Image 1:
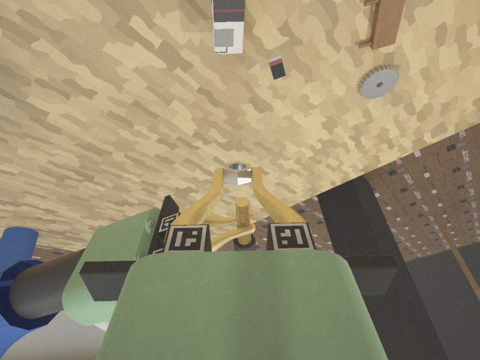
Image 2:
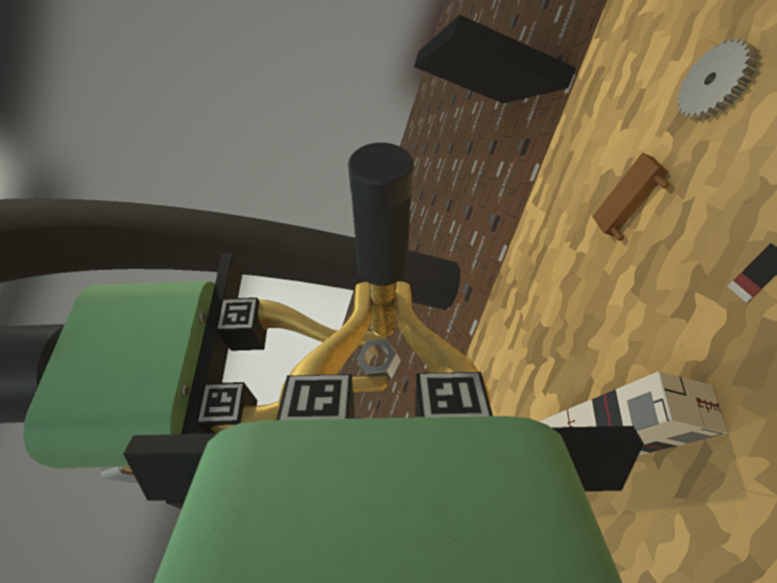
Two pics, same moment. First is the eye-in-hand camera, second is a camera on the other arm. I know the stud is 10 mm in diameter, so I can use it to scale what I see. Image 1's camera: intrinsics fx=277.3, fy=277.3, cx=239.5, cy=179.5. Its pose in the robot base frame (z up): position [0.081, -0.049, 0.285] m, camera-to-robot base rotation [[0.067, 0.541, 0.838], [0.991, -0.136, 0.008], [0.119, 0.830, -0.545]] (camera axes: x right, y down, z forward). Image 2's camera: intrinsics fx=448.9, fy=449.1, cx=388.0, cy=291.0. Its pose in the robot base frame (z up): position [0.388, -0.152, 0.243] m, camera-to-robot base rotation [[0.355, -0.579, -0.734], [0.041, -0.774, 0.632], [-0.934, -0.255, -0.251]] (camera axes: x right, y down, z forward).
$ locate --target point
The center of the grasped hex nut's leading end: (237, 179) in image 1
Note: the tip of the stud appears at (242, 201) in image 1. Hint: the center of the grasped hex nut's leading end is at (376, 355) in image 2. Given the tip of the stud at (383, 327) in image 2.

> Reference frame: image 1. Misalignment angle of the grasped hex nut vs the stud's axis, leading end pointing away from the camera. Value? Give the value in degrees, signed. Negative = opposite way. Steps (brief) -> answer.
If it were straight, the grasped hex nut would be seen about 54° from end-on
It's seen about 67° from end-on
Its tail end leans 67 - 54 = 13° further from the camera, so its leading end points nearer to the camera
Answer: -13
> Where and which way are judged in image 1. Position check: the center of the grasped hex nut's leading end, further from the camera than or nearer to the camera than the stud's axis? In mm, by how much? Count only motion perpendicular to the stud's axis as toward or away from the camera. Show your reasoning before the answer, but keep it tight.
Image 1: leading end at (237, 179), stud at (242, 201)
Image 2: leading end at (376, 355), stud at (383, 327)
Let g be the gap along the axis, d the offset away from image 1's camera, and s the offset to the right in image 1
s ≈ -2.0 mm
In image 1 it looks 13.5 mm out along the axis: 0.76 g + 0.65 d = 13.5
In image 2 it looks -3.4 mm across the axis (right is positive): 1.0 d + 0.01 s = -3.4
Solving: g = 20.7 mm, d = -3.4 mm
Answer: nearer, 3.4 mm
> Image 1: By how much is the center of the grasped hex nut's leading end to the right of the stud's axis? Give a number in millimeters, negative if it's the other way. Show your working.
Leading end at (237, 179), stud at (242, 201)
Gap along the axis ≈ 20.7 mm
Pushed straight on, it lands at (239, 204)
Its miss has a component of 3.0 px to the left
Scale that way ≈ 1.5 px/mm
Offset = 3.0 / 1.5 = 2.0 mm
Answer: -2.0
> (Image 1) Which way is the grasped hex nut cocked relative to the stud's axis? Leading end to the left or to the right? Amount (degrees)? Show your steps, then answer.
Leading end at (237, 179)
10 mm back along its center line: (237, 164)
If it were straight, that would be at (236, 165)
The difference has a component of 0.7 px to the right
At about 1.67 px/mm, that's 0.7 / 1.67 = 0.4 mm
Its tail end leans asin(0.4 / 10) = 2° that way, so its leading end points to the left
Answer: left, 2 degrees
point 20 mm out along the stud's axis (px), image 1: (240, 177)
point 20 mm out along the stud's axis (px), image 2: (383, 350)
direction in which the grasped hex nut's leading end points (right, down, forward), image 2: [-0.23, -0.53, -0.81]
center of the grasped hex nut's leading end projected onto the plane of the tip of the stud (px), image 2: (375, 331)
